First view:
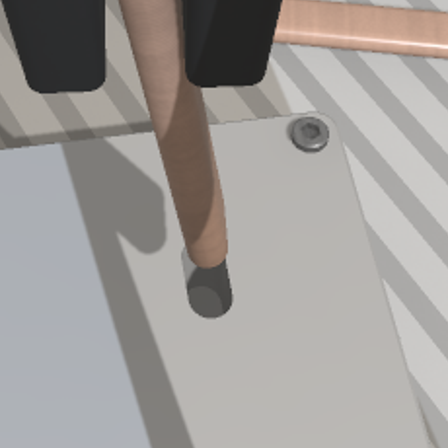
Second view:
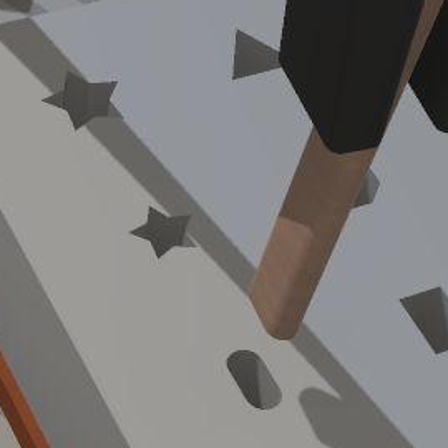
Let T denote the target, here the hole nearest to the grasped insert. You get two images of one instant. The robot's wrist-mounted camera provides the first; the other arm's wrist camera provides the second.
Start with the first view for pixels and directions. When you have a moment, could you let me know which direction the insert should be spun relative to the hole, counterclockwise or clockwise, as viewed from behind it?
Counterclockwise
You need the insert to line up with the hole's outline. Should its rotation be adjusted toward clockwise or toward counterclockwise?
It should be adjusted toward counterclockwise.
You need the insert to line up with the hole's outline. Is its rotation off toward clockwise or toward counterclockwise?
It's off toward clockwise.
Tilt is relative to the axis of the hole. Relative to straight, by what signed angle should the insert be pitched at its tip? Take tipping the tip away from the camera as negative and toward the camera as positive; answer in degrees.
+2°
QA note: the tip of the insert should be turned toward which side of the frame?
Left
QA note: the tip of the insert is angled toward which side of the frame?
Right
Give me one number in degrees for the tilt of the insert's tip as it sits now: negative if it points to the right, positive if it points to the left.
-7°
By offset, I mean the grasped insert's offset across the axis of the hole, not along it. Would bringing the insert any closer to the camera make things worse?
Yes
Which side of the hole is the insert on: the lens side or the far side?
the lens side
